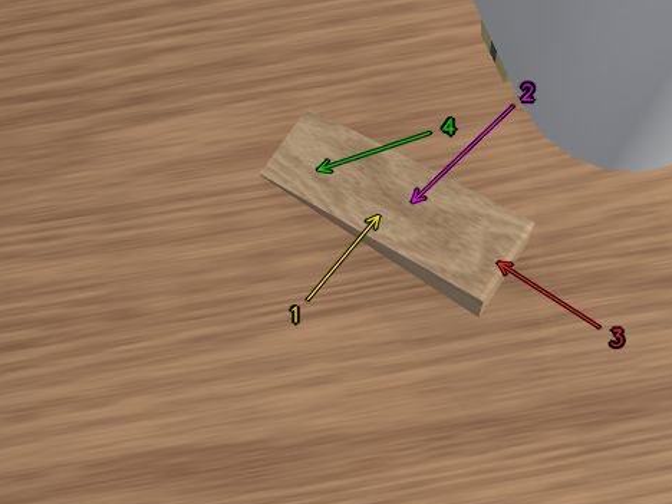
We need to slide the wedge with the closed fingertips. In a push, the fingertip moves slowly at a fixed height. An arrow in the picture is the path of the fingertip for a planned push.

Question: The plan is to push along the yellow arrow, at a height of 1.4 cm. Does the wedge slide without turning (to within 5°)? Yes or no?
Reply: No
